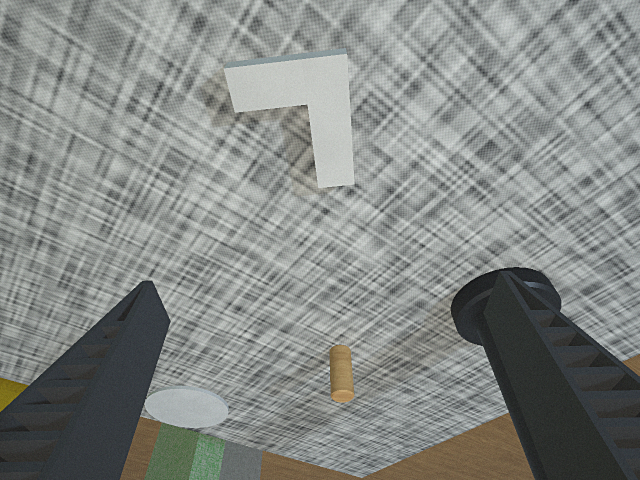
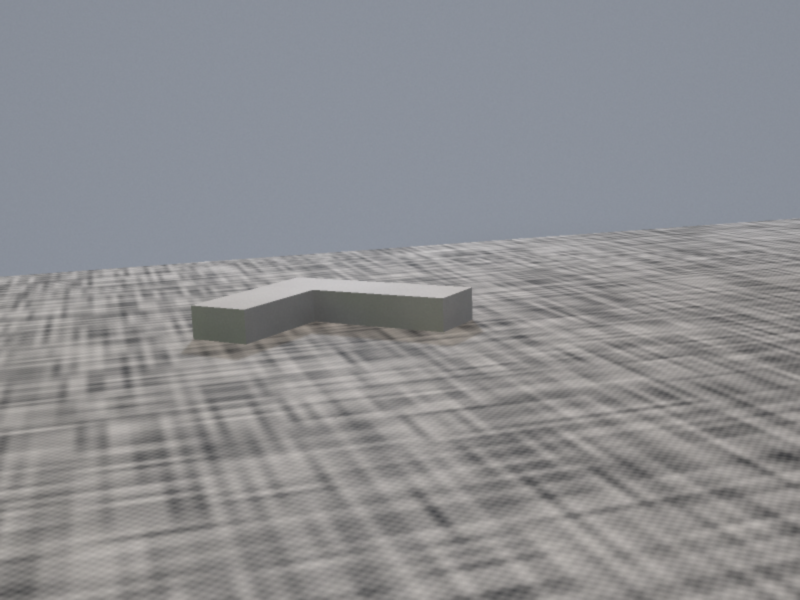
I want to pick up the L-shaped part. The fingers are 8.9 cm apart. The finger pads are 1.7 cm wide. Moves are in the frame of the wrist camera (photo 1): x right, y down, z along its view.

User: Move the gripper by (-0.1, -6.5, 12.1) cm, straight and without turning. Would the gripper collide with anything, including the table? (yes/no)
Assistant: no
